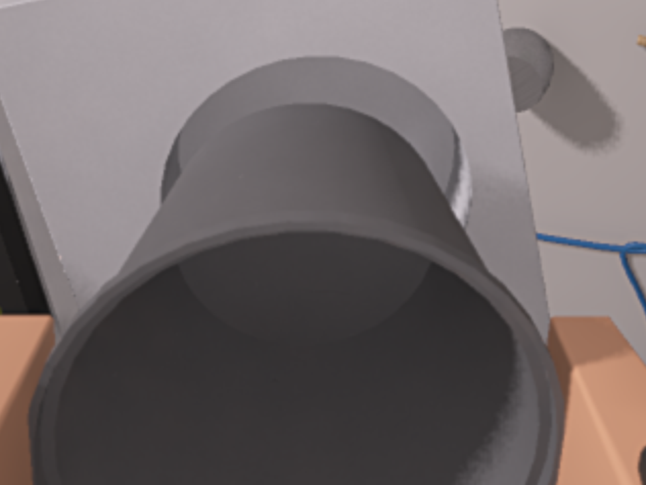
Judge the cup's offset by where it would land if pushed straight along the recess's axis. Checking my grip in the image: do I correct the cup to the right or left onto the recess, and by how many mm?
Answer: Right, 1.9 mm
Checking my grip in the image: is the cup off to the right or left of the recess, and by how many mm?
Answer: Left, 1.9 mm
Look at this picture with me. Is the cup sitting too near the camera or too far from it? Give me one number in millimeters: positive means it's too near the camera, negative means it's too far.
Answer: -1.3 mm
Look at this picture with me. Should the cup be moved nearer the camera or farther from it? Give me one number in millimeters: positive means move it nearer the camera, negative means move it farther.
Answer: +1.3 mm
